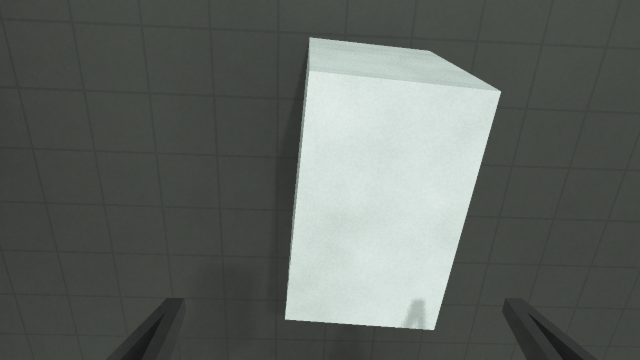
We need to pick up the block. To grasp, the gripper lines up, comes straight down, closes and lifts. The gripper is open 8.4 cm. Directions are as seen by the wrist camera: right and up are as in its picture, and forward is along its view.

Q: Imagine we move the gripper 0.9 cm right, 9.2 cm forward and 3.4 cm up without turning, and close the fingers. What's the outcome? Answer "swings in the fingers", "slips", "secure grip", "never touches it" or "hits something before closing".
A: secure grip

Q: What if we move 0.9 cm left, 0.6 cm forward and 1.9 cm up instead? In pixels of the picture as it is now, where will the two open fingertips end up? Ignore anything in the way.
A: [158, 229] and [460, 230]

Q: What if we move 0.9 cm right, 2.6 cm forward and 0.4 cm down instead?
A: [238, 292] and [498, 292]

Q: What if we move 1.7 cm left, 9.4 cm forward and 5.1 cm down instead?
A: [211, 354] and [386, 353]

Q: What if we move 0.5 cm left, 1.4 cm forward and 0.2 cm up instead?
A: [184, 283] and [467, 283]

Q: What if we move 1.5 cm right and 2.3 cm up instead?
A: [241, 214] and [558, 216]

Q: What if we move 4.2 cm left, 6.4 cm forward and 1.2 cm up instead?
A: [132, 229] and [337, 230]

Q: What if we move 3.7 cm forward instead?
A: [218, 274] and [459, 274]
